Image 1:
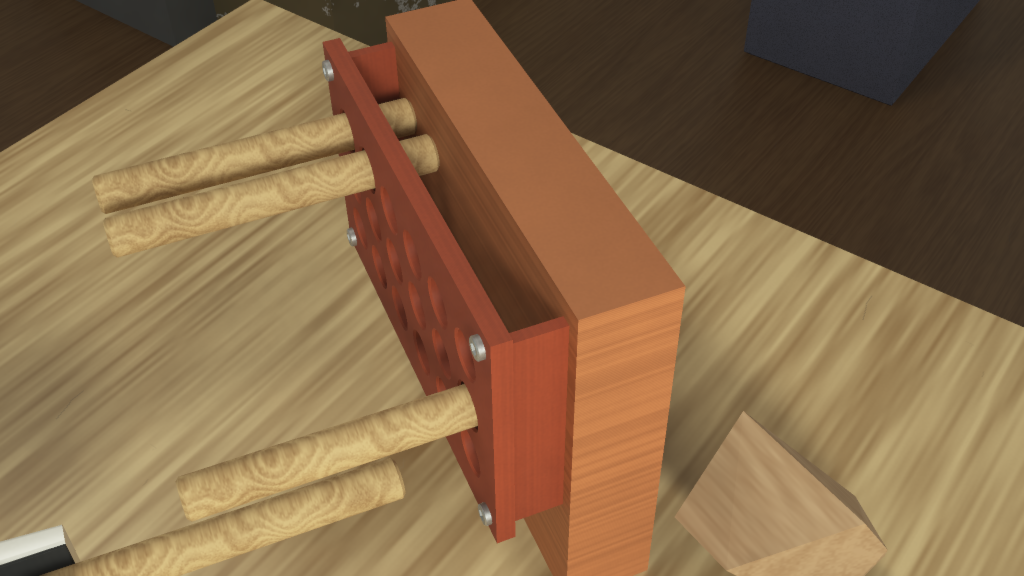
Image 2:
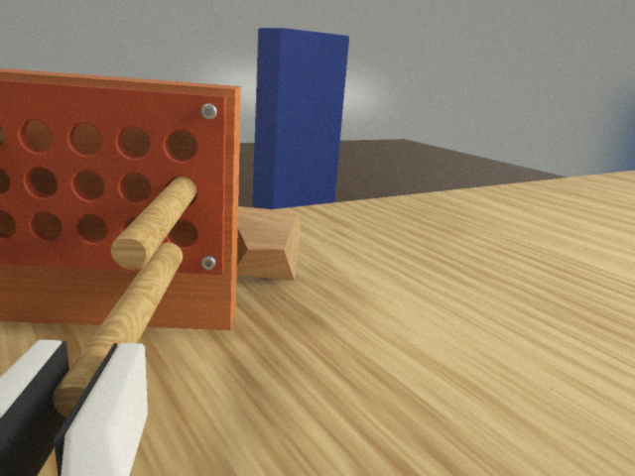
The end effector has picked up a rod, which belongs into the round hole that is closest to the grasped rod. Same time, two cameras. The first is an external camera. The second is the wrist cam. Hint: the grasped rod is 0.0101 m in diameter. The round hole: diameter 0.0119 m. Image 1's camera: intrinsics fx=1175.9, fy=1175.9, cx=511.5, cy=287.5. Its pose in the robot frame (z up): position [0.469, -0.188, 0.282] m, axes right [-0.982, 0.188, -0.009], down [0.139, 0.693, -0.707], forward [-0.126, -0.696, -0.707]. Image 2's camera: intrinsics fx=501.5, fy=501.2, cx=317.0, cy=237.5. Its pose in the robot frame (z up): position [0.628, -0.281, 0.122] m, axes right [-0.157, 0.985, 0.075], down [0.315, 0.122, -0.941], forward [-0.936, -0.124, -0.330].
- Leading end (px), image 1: [399, 477]
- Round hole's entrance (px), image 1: [470, 452]
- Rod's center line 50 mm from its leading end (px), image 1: [191, 548]
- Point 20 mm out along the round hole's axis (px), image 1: [391, 478]
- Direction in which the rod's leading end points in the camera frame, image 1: [0.92, -0.28, 0.27]
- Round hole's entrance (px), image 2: [182, 234]
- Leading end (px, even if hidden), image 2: [168, 254]
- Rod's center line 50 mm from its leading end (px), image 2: [127, 321]
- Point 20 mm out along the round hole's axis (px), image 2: [170, 252]
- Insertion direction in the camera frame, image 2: [-0.05, -0.33, 0.94]
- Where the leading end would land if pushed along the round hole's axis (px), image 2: [179, 238]
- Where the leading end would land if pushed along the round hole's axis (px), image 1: [468, 453]

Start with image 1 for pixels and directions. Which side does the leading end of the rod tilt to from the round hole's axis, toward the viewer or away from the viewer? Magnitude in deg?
0°

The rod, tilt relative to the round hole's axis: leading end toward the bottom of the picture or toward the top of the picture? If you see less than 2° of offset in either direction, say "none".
none

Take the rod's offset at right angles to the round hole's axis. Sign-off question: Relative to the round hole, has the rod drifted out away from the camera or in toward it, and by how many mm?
Out away from the camera, 2.3 mm

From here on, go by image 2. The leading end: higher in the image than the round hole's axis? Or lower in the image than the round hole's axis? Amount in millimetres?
Lower, 1.9 mm
